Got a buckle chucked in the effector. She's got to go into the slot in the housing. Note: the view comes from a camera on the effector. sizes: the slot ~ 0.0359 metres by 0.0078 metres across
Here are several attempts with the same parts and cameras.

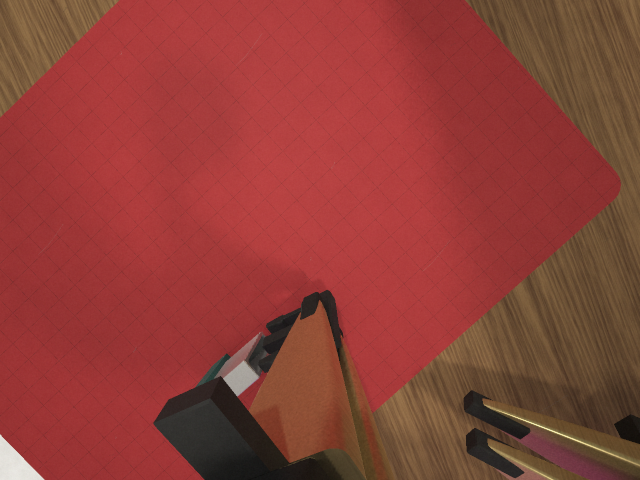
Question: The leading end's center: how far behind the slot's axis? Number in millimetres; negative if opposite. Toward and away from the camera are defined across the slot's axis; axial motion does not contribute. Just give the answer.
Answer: +0.3
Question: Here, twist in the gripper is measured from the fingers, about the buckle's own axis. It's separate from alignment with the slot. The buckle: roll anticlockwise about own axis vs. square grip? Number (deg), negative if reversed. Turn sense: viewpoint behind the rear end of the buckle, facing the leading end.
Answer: +8
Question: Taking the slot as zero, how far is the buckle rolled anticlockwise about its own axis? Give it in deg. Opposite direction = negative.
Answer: +19
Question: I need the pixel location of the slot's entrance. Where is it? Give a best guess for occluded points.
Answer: (260, 351)
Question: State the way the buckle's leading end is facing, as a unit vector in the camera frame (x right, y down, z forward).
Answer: [-0.88, 0.45, 0.17]

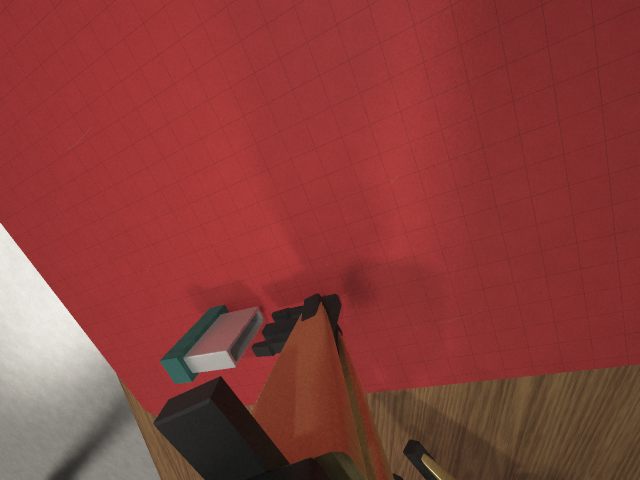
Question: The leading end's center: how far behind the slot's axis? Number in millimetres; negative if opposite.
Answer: +2.6
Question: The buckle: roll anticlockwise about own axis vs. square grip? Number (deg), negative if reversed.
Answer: -1
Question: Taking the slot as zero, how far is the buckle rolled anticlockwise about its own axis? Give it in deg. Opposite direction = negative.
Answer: 0
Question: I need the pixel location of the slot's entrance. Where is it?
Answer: (248, 333)
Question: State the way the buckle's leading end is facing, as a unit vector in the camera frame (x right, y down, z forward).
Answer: [-0.90, 0.27, 0.33]

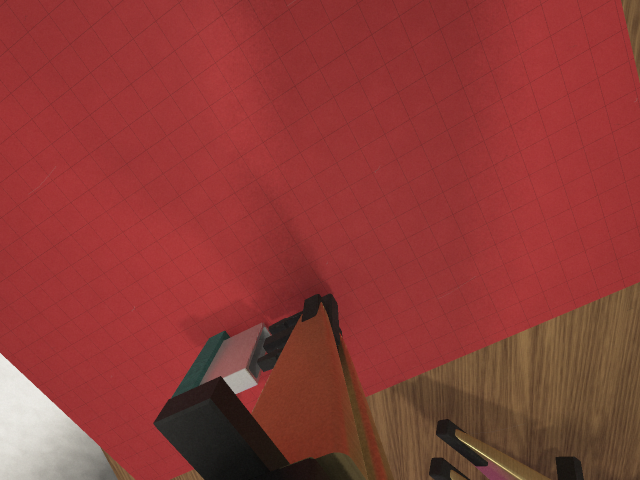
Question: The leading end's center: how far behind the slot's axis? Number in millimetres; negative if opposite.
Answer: 0.0
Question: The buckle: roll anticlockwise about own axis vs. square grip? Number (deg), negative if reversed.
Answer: 0
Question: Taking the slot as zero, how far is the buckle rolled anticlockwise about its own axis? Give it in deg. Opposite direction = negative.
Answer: 0
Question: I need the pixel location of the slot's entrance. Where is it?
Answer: (260, 349)
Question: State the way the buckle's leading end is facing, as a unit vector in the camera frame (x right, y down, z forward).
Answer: [-0.88, 0.45, 0.17]

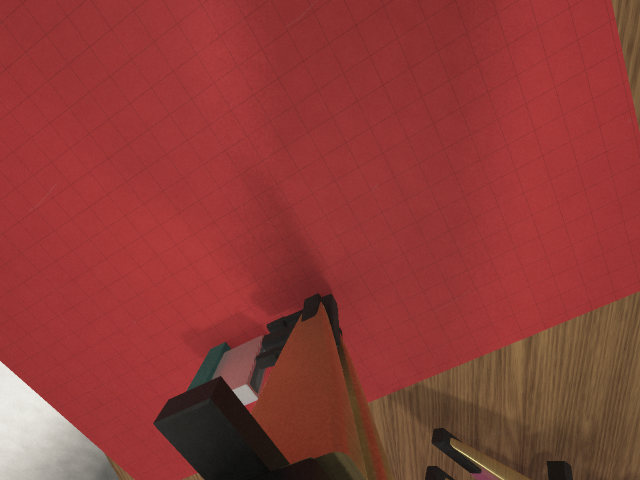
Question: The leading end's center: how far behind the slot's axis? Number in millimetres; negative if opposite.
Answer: -6.3
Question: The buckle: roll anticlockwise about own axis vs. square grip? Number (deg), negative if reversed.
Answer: 0
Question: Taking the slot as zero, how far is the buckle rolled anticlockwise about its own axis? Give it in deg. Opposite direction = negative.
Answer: -1
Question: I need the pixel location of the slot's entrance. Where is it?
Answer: (261, 363)
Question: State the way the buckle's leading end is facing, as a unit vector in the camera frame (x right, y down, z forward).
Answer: [-0.90, 0.40, 0.14]
